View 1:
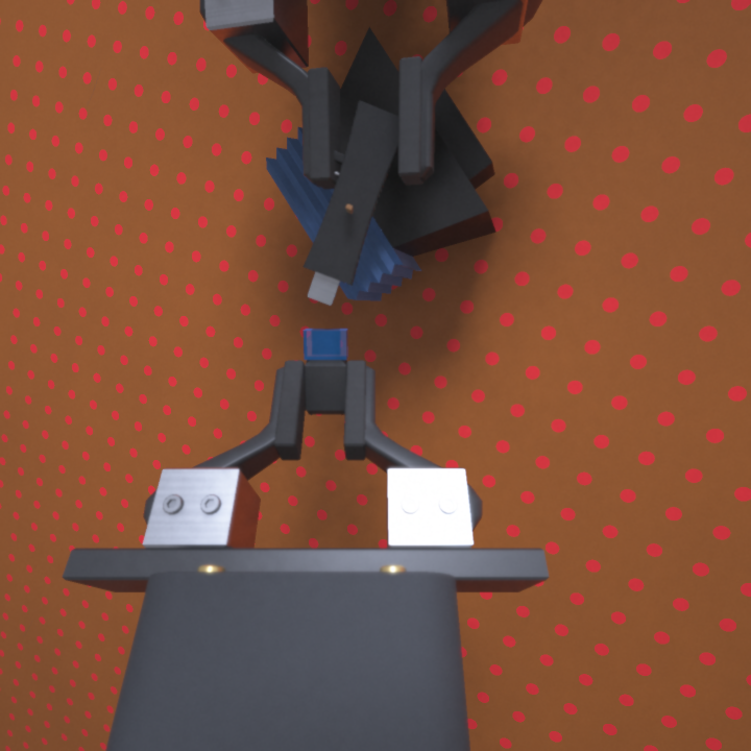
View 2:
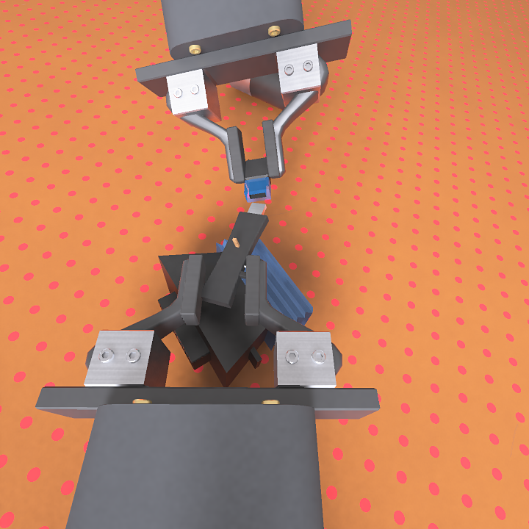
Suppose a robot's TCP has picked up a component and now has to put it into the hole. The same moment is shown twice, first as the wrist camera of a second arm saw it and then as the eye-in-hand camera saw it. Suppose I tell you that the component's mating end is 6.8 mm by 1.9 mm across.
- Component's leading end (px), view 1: (319, 301)
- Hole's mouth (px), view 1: (326, 329)
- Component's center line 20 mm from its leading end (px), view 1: (344, 229)
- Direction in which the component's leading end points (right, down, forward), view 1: [-0.35, 0.92, 0.16]
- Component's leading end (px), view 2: (259, 204)
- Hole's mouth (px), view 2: (257, 195)
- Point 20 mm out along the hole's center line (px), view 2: (257, 229)
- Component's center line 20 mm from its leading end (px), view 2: (243, 239)
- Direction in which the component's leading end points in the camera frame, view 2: [0.34, -0.83, 0.44]
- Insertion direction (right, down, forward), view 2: [0.00, -0.84, 0.54]
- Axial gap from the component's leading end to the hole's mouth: 7.8 mm
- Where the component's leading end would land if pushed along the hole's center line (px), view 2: (259, 192)
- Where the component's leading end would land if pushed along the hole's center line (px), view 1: (320, 330)
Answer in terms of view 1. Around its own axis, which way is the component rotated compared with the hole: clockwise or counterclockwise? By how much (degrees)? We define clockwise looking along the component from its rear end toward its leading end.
1 degree counterclockwise
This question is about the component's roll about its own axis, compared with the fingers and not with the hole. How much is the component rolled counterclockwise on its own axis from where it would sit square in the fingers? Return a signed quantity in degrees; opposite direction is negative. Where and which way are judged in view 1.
14
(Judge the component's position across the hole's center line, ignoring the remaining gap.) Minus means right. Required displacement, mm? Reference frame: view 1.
-1.6 mm
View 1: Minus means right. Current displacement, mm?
1.6 mm
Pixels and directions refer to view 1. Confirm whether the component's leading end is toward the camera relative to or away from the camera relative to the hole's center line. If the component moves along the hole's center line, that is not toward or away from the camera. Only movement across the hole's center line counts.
Toward
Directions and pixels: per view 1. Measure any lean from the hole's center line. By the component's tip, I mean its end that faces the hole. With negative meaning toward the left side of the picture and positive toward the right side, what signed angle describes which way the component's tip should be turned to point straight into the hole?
+20°
